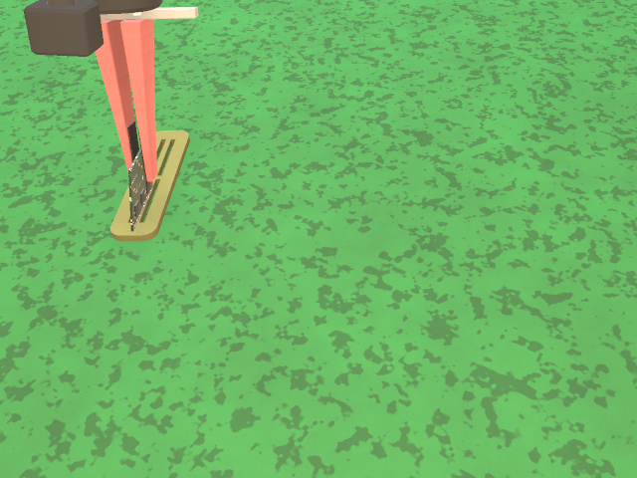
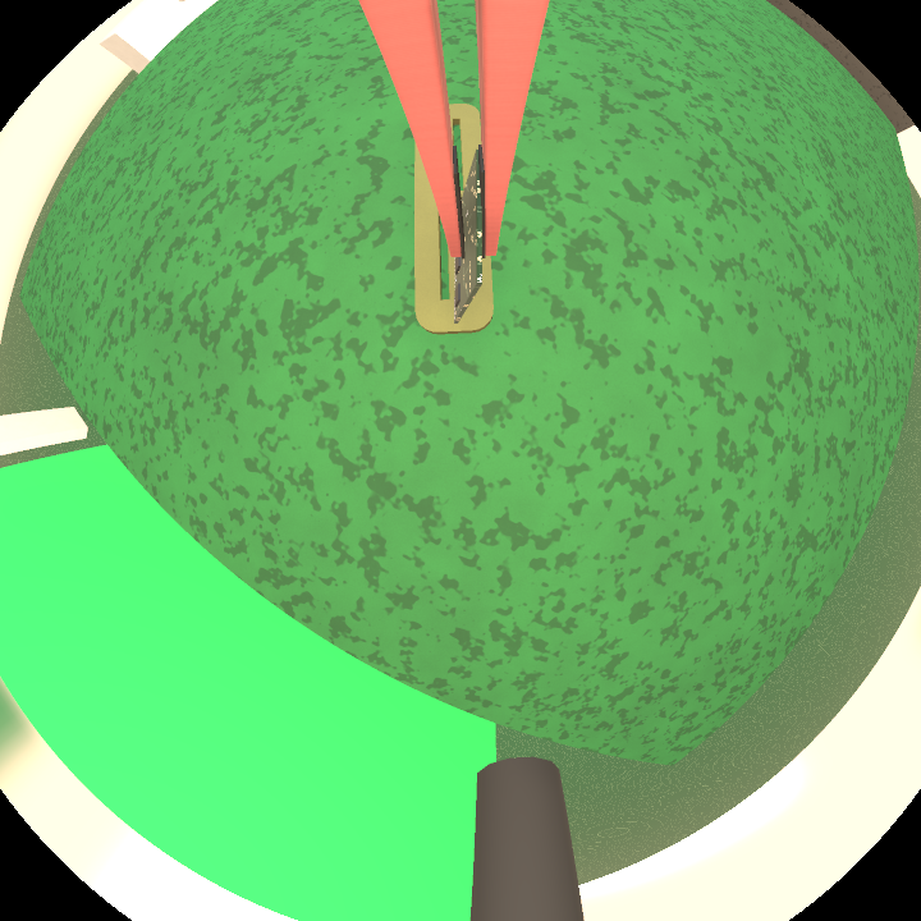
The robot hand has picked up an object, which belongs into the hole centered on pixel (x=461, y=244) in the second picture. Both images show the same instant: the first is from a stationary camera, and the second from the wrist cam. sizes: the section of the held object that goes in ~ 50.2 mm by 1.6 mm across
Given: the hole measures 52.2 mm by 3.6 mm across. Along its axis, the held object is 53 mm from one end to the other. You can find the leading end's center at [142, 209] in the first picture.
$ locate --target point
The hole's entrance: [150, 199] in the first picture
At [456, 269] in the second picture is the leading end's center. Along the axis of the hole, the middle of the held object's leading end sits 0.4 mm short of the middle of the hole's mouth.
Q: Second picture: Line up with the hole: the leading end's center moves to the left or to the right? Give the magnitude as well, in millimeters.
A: right, 3.9 mm

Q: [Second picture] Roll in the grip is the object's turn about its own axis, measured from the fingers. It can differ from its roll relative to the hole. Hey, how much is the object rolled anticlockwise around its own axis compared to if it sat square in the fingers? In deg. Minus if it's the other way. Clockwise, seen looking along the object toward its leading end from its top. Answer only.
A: -3

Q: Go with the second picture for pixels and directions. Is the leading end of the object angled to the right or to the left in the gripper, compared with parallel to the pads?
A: left

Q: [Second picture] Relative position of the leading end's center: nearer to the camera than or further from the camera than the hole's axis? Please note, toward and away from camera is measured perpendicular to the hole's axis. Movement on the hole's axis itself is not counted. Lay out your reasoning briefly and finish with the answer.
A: The second picture: leading end at [456, 269], hole at [461, 244]
The first picture: leading end at [142, 209], hole at [150, 199]
Let g be the gap along the axis, d the offset away from the second picture's camera, and s the offset to the right in the second picture
s ≈ -3.9 mm
In the second picture it looks -10.8 mm out along the axis: 0.43 g + 0.9 d + 0.02 s = -10.8
In the first picture it looks -5.7 mm out along the axis: 0.82 g + 0.56 d - 0.16 s = -5.7
Solving: g = 0.6 mm, d = -12.2 mm
Final answer: nearer

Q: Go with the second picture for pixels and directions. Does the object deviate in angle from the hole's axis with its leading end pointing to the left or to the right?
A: left

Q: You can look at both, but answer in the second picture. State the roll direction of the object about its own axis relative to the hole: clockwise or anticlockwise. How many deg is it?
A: clockwise, 3 deg
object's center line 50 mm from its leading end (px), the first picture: [140, 152]
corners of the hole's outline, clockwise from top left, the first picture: [155, 179], [160, 179], [144, 222], [139, 222]
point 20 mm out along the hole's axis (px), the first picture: [144, 177]
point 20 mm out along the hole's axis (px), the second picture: [459, 223]
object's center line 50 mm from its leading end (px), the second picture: [477, 212]
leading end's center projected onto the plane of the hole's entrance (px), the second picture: [456, 269]
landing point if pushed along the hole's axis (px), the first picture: [142, 210]

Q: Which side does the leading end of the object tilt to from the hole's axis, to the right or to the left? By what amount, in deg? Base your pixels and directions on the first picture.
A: left, 10 deg

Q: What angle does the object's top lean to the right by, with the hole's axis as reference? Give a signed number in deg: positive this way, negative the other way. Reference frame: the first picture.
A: 10

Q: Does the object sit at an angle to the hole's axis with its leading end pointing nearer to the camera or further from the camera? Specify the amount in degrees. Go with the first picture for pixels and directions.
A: further, 4 deg

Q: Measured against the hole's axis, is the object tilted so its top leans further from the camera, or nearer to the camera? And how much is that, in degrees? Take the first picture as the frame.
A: nearer, 4 deg
